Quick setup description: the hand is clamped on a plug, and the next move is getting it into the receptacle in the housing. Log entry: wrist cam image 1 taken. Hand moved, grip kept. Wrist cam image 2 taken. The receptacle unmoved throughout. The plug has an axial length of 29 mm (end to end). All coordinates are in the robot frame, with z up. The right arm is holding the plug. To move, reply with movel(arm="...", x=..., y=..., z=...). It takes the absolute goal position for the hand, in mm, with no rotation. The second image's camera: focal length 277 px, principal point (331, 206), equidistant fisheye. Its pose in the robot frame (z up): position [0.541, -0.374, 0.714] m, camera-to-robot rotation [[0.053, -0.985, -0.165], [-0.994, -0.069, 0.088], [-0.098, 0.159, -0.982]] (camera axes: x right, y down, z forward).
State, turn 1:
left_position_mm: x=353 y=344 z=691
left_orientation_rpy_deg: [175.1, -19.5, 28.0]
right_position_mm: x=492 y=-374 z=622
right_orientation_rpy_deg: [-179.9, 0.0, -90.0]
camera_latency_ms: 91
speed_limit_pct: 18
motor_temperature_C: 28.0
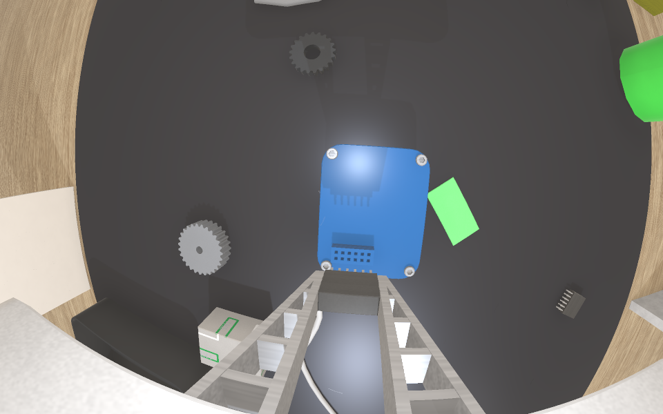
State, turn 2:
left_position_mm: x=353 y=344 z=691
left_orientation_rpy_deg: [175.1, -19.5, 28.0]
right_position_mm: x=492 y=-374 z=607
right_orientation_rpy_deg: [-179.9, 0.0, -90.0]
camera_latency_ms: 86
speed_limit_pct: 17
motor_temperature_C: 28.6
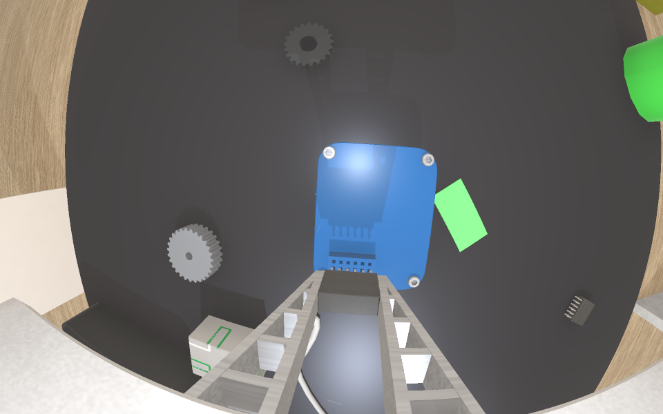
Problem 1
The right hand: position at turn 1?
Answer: x=492 y=-374 z=622
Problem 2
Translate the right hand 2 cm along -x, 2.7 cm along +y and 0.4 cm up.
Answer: movel(arm="right", x=472, y=-347, z=611)
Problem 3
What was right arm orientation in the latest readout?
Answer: [-179.9, 0.0, -90.0]
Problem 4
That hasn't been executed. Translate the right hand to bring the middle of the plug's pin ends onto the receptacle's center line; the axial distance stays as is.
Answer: movel(arm="right", x=492, y=-374, z=607)
